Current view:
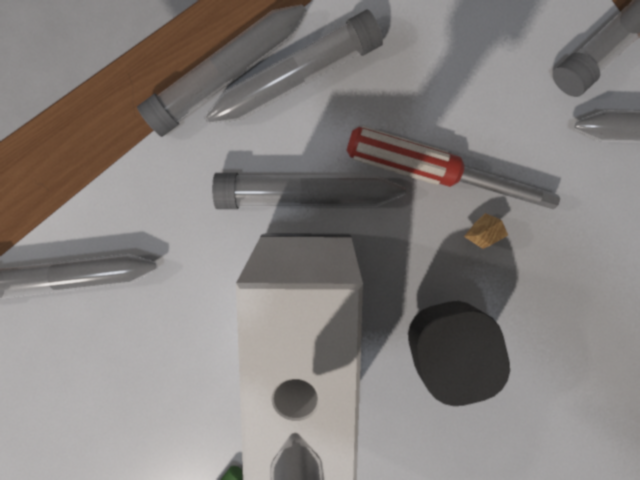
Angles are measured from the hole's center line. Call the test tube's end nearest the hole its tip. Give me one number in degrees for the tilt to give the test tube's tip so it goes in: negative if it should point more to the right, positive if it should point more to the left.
-5°

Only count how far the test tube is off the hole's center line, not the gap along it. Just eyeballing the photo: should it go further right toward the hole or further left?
It should go further left.

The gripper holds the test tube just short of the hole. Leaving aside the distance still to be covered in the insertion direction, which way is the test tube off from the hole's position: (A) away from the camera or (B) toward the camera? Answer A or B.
A

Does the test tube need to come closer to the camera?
Yes.
